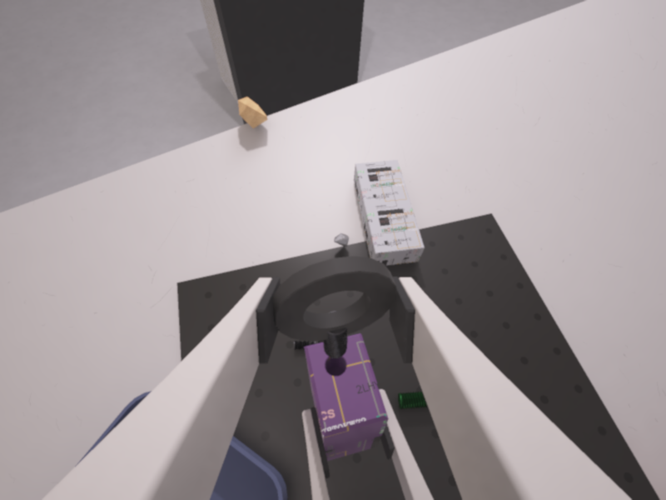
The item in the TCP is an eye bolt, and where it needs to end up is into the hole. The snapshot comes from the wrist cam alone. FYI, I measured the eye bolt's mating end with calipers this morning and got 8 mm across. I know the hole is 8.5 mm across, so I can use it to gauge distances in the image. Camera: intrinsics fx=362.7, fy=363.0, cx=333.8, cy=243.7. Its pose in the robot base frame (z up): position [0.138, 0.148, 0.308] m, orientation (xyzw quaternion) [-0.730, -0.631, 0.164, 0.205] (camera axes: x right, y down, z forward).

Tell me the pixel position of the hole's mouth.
[335, 365]

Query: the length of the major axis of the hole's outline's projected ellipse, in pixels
22 px

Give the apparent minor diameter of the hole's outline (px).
21 px

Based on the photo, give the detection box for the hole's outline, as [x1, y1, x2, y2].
[325, 354, 346, 376]

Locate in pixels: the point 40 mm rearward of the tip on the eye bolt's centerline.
[335, 279]

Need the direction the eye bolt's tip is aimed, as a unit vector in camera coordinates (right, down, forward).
[0.00, 0.64, 0.77]

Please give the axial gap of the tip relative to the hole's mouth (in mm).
25 mm

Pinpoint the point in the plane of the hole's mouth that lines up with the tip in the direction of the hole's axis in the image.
[335, 375]

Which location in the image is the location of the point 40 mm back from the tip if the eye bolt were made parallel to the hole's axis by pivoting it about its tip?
[335, 279]

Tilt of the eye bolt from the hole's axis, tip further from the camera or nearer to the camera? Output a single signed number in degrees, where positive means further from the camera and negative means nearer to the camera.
0

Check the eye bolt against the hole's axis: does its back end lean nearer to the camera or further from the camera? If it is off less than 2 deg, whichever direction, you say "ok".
ok

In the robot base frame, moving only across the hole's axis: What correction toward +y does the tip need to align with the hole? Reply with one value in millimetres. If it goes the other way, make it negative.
1

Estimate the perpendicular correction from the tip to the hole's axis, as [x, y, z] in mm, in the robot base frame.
[-3.7, 0.7, -0.6]

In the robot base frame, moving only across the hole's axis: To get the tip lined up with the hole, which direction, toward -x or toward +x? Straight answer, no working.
-x

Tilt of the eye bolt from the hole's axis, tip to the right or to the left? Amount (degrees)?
0 deg

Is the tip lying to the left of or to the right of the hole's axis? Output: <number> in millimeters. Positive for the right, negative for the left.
0

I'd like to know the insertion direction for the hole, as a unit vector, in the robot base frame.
[0.16, 0.00, -0.99]

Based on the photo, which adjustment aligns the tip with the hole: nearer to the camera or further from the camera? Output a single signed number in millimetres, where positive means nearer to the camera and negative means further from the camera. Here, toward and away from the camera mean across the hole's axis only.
-4
